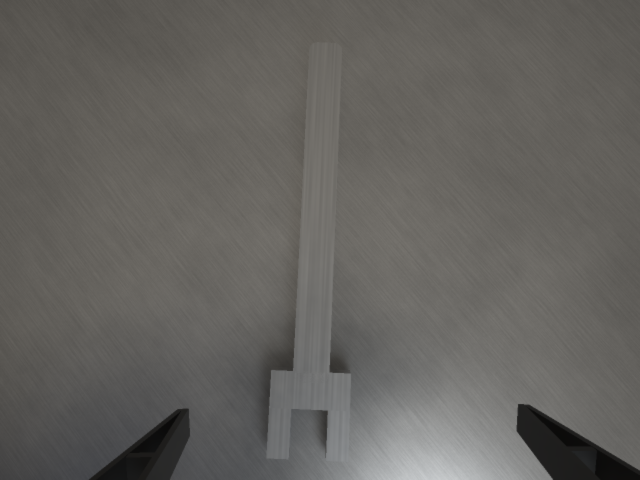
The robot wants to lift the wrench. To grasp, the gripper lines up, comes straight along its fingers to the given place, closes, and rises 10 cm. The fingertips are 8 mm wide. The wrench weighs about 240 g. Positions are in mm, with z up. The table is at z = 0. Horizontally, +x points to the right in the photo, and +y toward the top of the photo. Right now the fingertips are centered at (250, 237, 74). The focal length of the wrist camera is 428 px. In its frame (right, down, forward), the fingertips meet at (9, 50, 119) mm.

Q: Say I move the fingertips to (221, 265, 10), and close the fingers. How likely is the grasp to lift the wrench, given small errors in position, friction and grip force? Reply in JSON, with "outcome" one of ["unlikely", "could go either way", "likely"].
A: {"outcome": "could go either way"}

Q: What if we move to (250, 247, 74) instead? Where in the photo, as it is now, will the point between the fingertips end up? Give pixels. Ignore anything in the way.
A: (352, 380)

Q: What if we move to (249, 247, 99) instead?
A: (357, 403)

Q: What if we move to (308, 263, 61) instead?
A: (532, 321)
